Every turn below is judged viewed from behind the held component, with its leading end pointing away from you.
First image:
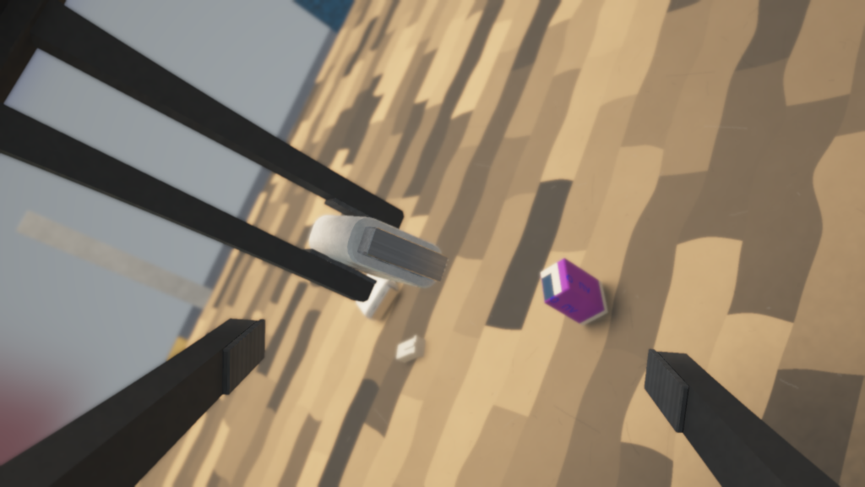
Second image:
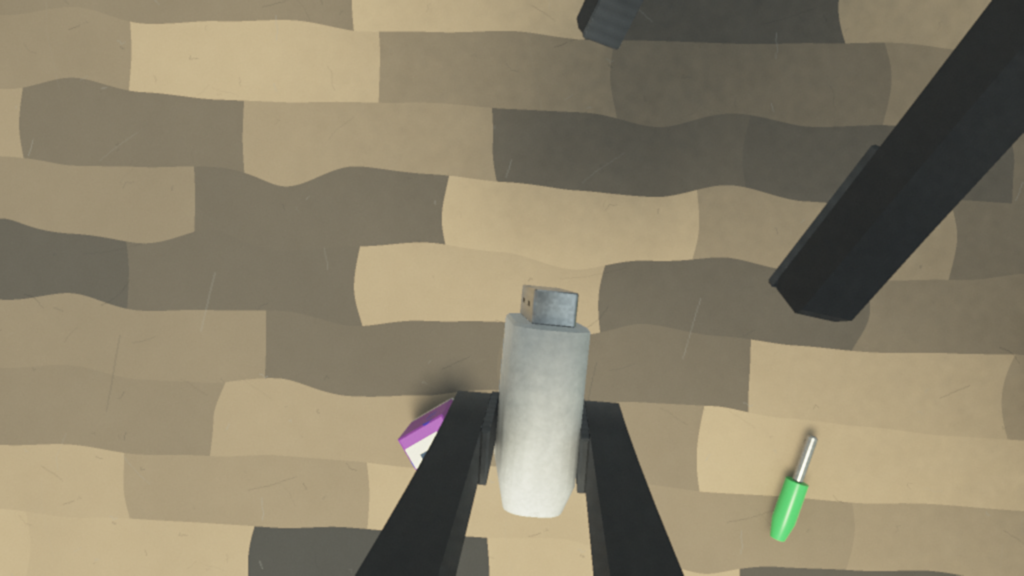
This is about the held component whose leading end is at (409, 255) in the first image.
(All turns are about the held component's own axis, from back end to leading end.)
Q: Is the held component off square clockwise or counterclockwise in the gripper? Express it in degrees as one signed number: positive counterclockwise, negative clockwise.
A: -6
